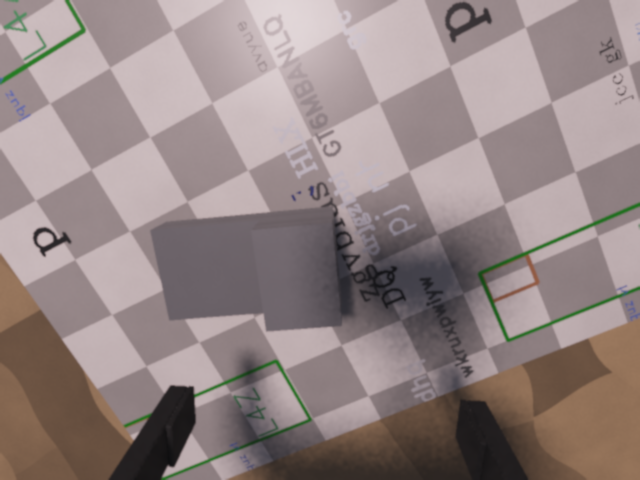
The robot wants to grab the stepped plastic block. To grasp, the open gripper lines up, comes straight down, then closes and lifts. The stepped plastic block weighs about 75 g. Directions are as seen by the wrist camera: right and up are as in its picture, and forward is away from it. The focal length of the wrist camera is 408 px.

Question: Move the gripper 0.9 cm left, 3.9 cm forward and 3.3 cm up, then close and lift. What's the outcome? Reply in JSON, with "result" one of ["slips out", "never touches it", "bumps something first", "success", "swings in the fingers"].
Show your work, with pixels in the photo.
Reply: Open fingertips: (201, 292) and (404, 301)
Their height above the table: 2.3 cm
Way in: clear.
The fingers overlap it by 1.3 cm from their tips.
Width at the pads: 3.2 cm
Once gripped, the pads press on it head-on.
Weight: about 75 g
Center of mass: (264, 265), 2.4 cm horizontally from the middle of where it's gripped
The pads can hold that.
Answer: {"result": "success"}

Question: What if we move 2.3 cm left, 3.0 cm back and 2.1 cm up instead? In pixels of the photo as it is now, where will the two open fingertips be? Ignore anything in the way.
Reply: (73, 372) and (406, 388)

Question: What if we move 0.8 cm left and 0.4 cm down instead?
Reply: (172, 414) and (433, 428)

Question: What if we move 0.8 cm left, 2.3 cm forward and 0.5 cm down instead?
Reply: (192, 393) and (415, 405)

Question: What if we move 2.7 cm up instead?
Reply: (195, 324) and (457, 336)
